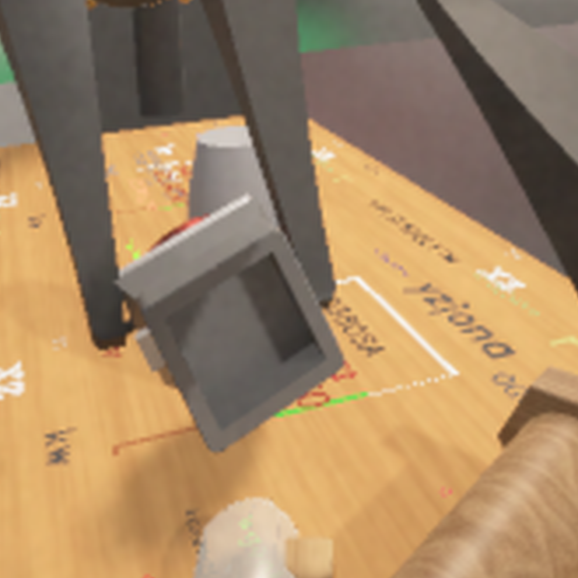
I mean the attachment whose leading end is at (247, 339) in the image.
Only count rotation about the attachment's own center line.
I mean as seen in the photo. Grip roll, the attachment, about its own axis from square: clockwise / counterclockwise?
Counterclockwise

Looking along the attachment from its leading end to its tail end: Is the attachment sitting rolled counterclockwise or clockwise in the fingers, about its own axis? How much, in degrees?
Counterclockwise, 22°

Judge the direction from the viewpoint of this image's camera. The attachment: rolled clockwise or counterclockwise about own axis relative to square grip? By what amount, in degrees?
Counterclockwise, 22°

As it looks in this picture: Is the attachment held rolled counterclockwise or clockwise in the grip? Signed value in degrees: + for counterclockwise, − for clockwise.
22
